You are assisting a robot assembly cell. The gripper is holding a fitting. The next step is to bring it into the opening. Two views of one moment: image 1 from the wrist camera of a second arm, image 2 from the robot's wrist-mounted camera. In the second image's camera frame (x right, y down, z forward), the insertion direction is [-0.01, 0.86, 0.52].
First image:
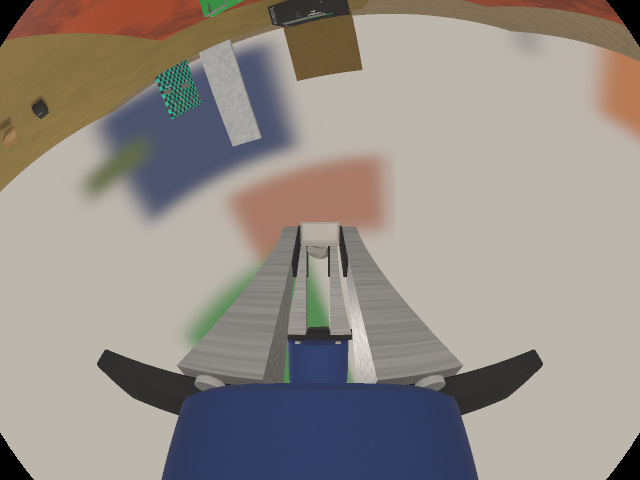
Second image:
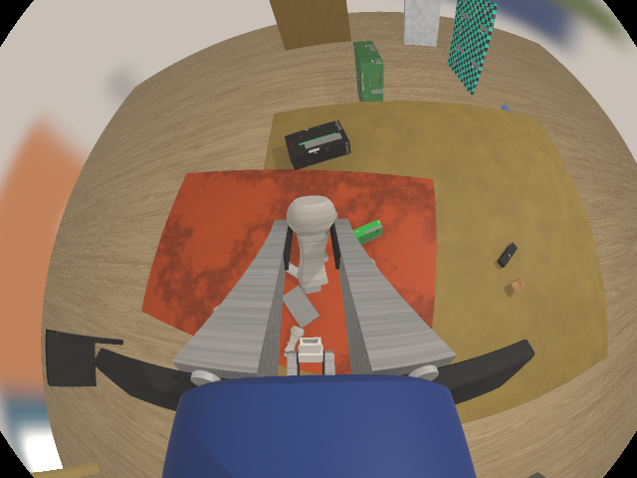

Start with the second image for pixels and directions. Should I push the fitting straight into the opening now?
Not yet. Turn the fitting 12 deg clockwise, as seen from its rear end. Shift the fitting 2 mm to the left and 4 mm nearer to the camera. Then push it straight in.
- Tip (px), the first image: (317, 244)
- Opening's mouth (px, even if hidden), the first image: (320, 239)
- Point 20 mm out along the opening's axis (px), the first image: (320, 244)
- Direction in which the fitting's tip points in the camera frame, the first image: [-0.01, -0.16, -0.99]
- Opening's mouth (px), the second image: (310, 341)
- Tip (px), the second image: (312, 290)
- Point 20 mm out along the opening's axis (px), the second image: (309, 323)
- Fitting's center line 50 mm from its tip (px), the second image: (311, 209)
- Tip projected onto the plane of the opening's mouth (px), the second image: (313, 336)
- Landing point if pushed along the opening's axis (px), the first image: (316, 233)
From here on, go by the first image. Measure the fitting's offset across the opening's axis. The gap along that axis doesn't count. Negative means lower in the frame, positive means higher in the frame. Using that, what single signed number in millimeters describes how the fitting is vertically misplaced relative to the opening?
+4 mm
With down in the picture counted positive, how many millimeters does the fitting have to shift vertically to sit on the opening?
4 mm
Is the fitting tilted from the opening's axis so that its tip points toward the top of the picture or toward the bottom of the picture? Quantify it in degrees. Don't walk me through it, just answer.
0 deg
